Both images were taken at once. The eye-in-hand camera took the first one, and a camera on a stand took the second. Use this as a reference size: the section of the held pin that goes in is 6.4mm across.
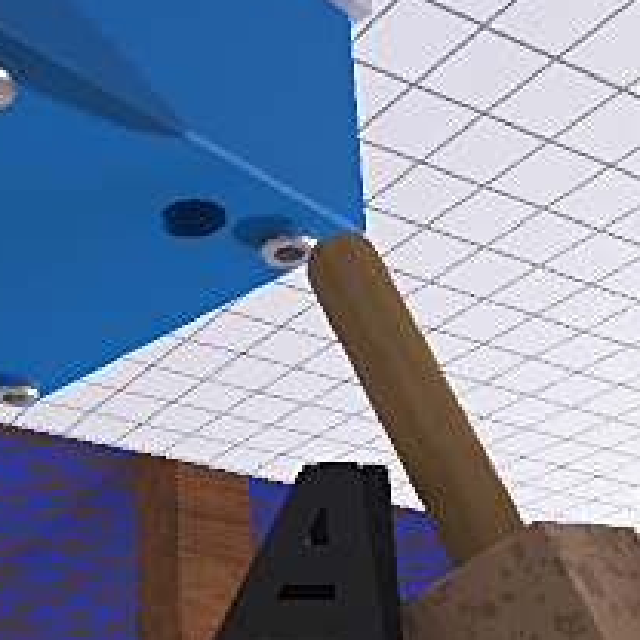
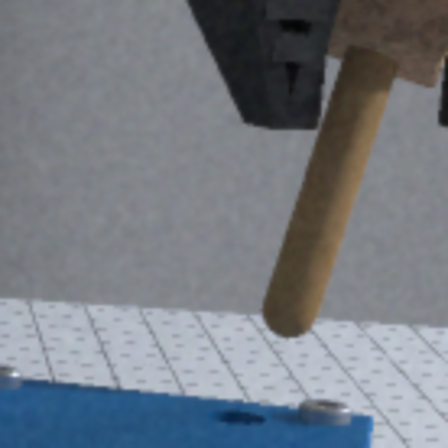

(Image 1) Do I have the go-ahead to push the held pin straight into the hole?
No. Tilt the held pin's tail end 20° left, pivoting on its tip. Shift the held pin 0.012 m left and 0.006 m away from the camera. Then guide it straight in.
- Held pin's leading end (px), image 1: (328, 239)
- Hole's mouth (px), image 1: (192, 219)
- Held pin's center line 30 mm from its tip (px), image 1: (479, 527)
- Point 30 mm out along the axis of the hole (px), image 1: (201, 509)
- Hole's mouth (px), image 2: (235, 417)
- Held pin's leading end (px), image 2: (281, 336)
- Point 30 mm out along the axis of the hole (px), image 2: (262, 147)
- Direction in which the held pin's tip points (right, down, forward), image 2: [-0.31, 0.95, 0.01]
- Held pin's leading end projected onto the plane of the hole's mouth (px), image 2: (275, 396)
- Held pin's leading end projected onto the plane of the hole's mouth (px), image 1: (323, 171)
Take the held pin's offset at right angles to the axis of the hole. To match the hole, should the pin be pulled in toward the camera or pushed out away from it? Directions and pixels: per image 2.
Pulled in
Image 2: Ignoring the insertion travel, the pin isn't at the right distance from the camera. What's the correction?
Bring it closer to the camera.
